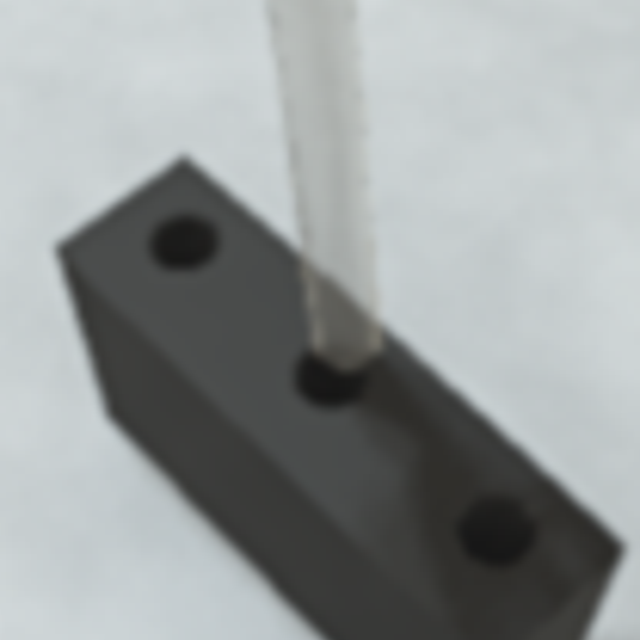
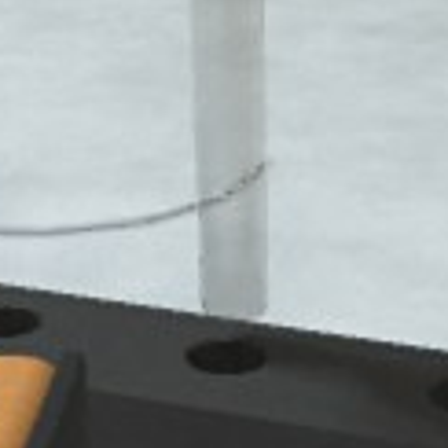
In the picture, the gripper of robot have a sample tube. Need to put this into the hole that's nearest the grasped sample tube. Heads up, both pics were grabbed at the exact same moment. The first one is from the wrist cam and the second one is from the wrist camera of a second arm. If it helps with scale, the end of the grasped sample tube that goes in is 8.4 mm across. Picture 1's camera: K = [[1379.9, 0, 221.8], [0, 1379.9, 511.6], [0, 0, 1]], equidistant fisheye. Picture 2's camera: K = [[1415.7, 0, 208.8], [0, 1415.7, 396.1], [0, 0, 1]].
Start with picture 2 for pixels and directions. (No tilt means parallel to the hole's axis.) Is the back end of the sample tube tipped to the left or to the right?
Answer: left

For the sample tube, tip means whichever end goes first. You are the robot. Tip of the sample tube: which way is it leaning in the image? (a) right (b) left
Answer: a

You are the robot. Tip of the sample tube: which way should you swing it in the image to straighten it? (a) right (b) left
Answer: b

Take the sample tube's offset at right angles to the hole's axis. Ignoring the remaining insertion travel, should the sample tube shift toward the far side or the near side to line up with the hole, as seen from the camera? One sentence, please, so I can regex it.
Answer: It should shift toward the near side.

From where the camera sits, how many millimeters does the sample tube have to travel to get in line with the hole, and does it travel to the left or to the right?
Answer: 1.0 mm, to the left
